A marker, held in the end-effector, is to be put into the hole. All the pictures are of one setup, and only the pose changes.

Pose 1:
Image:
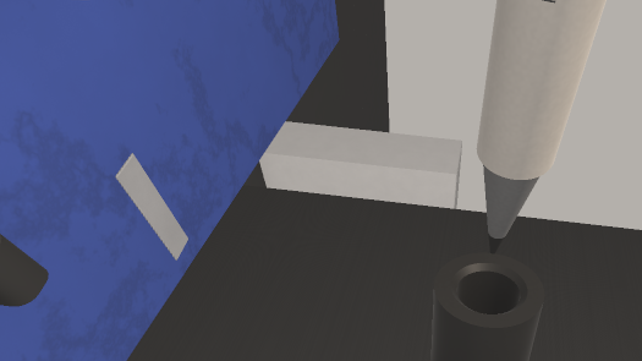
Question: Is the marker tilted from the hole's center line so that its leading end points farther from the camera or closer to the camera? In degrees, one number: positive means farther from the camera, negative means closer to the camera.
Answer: 16.0
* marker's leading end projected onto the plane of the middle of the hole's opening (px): (486, 300)

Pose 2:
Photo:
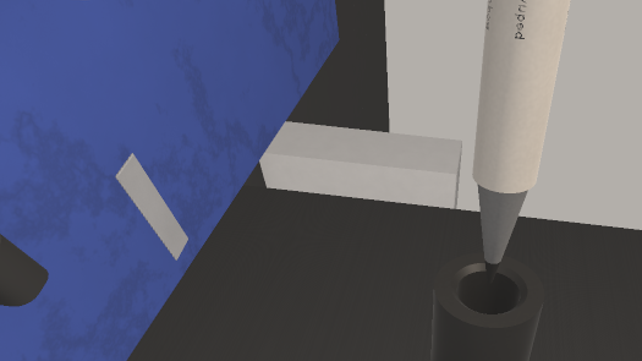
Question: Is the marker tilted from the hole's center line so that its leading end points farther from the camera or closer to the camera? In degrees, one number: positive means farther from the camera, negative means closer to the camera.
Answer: 0.0
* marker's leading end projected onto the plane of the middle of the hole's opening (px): (489, 285)

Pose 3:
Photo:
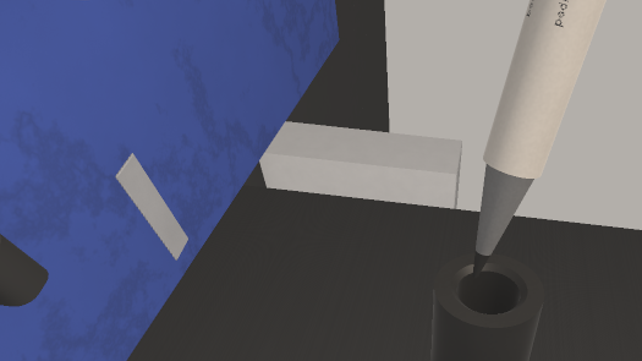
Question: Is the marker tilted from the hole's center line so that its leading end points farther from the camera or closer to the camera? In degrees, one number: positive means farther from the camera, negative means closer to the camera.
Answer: -10.7
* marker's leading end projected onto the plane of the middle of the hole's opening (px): (474, 281)

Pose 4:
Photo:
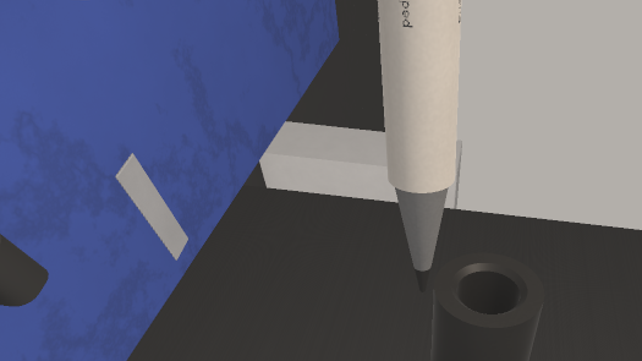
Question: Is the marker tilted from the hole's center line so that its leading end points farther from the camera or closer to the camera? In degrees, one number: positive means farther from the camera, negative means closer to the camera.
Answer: -3.1
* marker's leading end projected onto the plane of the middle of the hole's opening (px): (422, 298)

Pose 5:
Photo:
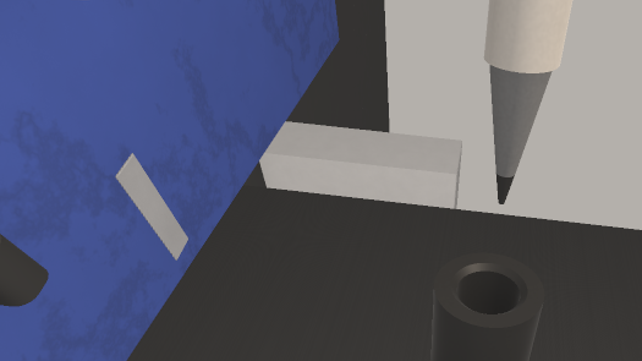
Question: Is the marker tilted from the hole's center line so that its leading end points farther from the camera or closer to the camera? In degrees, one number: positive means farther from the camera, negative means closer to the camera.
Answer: 0.0
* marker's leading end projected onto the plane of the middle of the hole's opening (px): (489, 287)

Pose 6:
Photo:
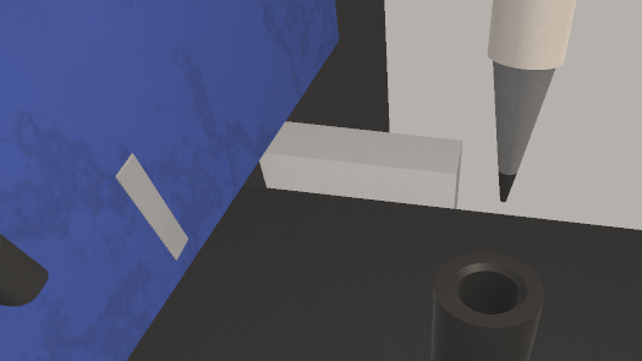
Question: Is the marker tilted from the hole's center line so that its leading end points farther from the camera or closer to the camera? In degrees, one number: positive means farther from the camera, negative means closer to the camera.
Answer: 0.1
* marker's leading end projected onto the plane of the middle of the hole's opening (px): (490, 287)

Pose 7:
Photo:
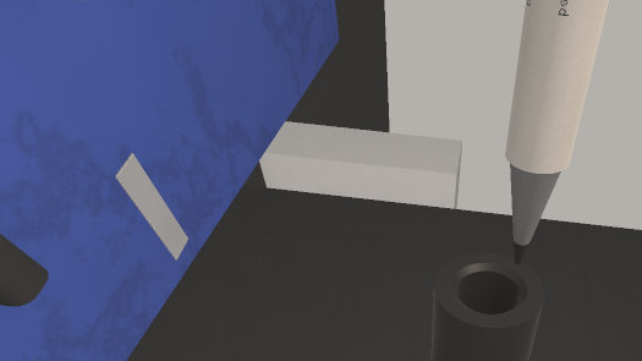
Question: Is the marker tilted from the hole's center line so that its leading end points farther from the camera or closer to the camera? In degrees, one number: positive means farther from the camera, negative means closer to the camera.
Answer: 2.2
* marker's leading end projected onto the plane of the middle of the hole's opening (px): (514, 278)
